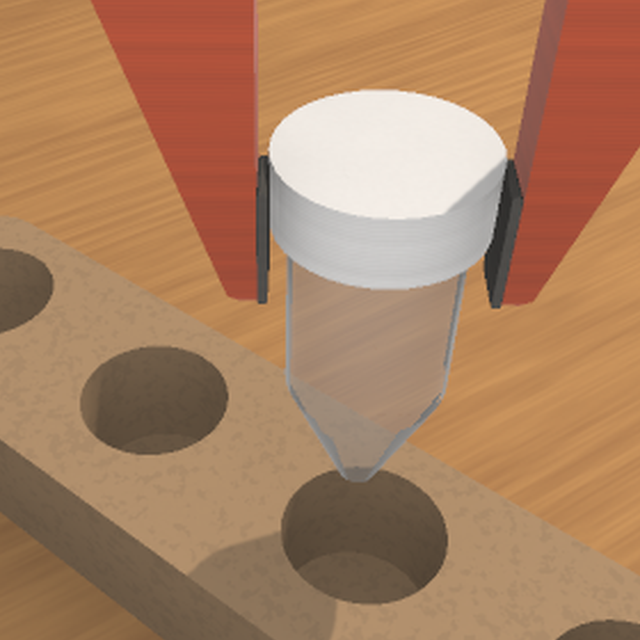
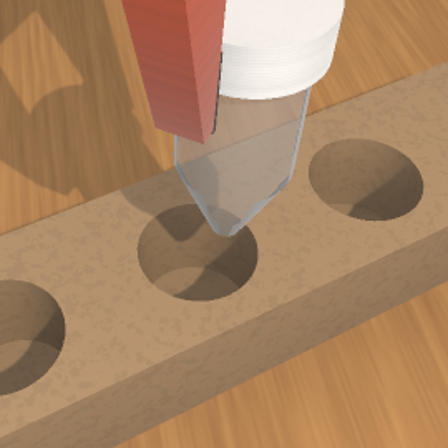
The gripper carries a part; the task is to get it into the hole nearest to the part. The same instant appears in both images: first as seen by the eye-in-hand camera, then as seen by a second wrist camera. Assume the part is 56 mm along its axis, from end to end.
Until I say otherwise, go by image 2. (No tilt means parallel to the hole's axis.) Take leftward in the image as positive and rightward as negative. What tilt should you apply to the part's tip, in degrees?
-2°

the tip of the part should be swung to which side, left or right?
right

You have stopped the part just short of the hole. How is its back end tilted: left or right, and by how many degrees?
Right, 2°

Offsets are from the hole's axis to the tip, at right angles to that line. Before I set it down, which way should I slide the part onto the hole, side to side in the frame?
Left

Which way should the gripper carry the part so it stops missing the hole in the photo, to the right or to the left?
It should carry it to the left.
